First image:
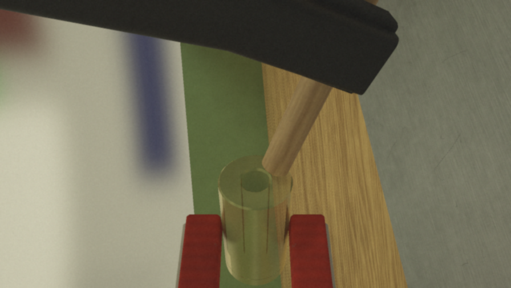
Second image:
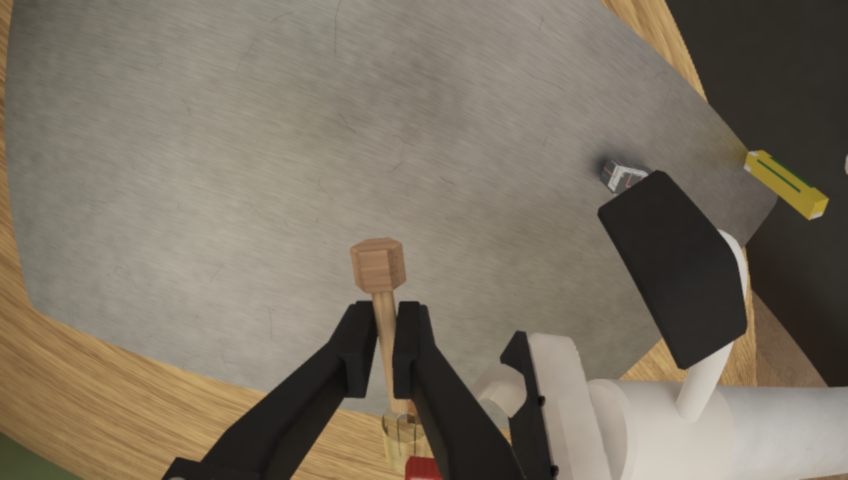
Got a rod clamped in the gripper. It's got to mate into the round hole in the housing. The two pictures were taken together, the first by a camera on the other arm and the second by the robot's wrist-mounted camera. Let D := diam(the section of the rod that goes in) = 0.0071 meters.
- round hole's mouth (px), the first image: (255, 179)
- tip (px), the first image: (274, 168)
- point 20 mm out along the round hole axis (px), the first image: (255, 114)
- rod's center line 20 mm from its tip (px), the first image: (307, 100)
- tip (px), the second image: (400, 408)
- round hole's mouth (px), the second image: (406, 421)
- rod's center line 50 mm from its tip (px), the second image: (381, 288)
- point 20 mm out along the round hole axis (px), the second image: (405, 394)
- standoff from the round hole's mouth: 1.6 mm
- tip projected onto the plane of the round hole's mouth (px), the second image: (400, 410)
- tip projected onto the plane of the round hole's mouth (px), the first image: (274, 172)

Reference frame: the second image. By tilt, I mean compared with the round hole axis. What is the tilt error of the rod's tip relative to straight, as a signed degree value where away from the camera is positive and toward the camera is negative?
-21°

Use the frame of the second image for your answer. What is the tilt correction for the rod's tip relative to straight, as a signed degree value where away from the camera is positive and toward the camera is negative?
+21°

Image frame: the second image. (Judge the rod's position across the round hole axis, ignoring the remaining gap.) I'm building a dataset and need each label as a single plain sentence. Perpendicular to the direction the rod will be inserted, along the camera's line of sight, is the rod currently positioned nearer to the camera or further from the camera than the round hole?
It is positioned further from the camera.

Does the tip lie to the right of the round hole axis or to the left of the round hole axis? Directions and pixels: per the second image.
left

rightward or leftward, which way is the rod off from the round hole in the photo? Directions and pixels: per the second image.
leftward

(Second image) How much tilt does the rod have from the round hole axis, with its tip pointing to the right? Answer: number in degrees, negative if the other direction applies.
5

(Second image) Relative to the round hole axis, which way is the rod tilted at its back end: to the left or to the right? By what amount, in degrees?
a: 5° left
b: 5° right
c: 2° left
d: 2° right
a
